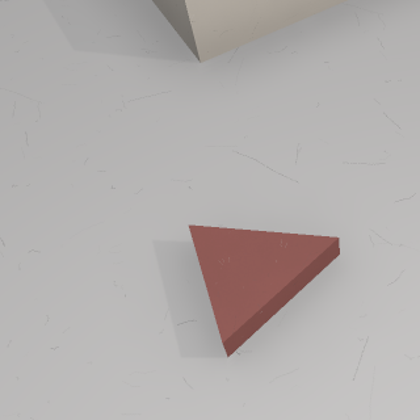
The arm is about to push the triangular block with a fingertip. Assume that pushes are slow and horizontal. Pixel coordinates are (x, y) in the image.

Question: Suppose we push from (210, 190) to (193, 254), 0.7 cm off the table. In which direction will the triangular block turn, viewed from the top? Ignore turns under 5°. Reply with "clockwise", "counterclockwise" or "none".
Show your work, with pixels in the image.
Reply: In the image, it goes mostly down.
The center of mass is at (252, 274).
The push's line passes left of the center of mass.
Pushing down, left of the center of mass, turns it counterclockwise.
Answer: counterclockwise
